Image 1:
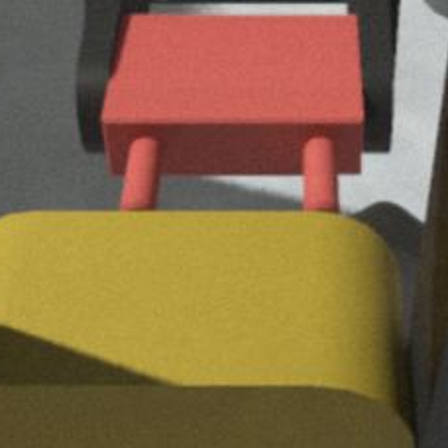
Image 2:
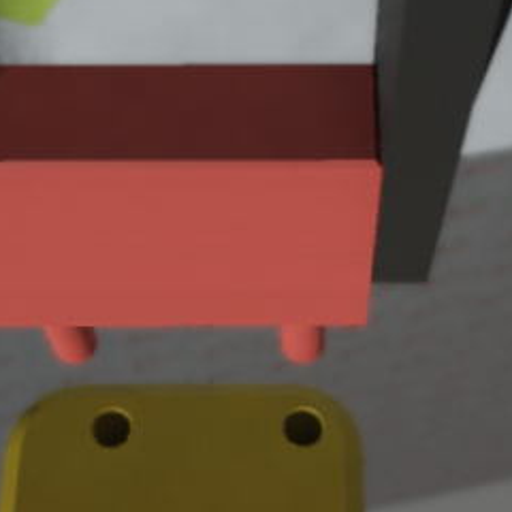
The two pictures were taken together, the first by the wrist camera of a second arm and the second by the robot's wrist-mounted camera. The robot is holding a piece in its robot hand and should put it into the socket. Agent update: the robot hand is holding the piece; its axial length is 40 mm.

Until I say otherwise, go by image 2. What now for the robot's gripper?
It's lined up and straight, so slide it straight in.
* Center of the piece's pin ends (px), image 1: [229, 218]
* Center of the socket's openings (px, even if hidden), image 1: [219, 362]
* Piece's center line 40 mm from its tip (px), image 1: [240, 42]
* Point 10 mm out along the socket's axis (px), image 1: [224, 298]
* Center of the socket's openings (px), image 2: [207, 427]
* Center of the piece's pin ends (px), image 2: [190, 345]
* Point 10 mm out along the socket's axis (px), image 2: [201, 396]
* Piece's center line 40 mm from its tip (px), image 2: [139, 114]
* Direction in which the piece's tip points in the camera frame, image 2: [0.00, 0.47, 0.88]
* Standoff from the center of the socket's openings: 0.0241 m
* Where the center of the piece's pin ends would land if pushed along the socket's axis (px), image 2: [207, 427]
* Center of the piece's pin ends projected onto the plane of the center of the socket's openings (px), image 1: [219, 363]
